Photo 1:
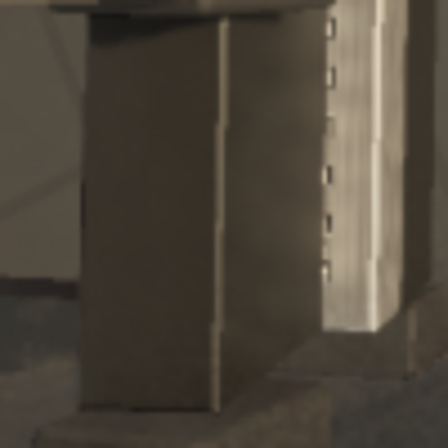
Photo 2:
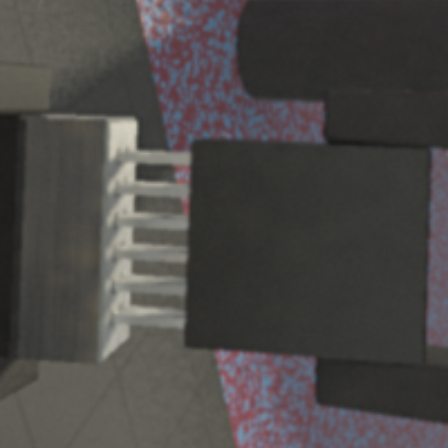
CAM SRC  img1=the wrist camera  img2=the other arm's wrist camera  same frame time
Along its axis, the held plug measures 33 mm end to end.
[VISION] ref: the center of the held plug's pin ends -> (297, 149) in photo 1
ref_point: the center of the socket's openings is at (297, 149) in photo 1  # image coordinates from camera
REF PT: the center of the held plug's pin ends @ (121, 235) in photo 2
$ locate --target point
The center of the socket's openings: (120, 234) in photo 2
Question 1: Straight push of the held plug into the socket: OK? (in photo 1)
Yes. It's lined up and straight, so slide it straight in.
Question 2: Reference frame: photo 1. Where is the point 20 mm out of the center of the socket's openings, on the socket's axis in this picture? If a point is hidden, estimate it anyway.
(219, 182)
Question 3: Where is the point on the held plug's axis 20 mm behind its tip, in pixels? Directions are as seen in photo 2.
(301, 244)
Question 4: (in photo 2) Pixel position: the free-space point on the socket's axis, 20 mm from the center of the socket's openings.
(300, 244)
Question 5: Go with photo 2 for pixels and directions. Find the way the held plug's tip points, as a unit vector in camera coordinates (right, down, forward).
[-0.99, -0.03, 0.14]
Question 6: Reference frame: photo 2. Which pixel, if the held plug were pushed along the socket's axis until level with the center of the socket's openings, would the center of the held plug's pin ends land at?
(120, 234)
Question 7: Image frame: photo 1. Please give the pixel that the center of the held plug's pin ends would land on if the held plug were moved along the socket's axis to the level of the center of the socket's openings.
(297, 149)
